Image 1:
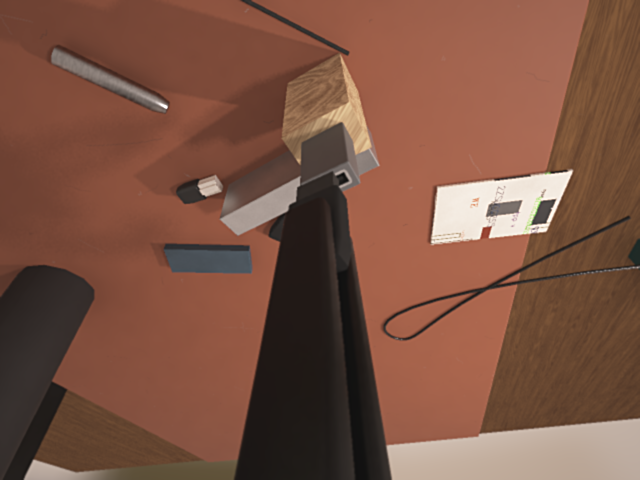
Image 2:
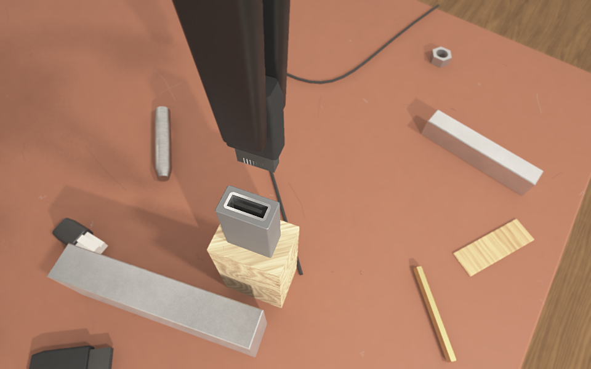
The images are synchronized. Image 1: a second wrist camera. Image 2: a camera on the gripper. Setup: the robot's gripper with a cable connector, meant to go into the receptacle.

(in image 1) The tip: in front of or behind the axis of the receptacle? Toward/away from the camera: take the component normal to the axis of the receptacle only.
In front
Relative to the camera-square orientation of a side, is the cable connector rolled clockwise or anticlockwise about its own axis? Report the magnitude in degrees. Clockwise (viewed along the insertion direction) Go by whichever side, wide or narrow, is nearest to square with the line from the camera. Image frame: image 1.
29 degrees anticlockwise
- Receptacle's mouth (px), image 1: (330, 184)
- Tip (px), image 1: (317, 183)
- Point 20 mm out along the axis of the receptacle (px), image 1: (332, 213)
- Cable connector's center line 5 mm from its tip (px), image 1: (317, 191)
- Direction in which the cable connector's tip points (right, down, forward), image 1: [0.00, -0.71, 0.70]
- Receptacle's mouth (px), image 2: (247, 206)
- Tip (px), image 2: (258, 162)
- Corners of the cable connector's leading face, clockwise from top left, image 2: (242, 151), (279, 162), (274, 173), (237, 161)
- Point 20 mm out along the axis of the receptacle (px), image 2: (242, 182)
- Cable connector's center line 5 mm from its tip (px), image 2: (257, 154)
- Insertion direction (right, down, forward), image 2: [-0.02, 0.49, 0.87]
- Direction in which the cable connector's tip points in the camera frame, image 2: [0.00, 0.50, 0.86]
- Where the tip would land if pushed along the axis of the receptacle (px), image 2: (260, 181)
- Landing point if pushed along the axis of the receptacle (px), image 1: (317, 161)
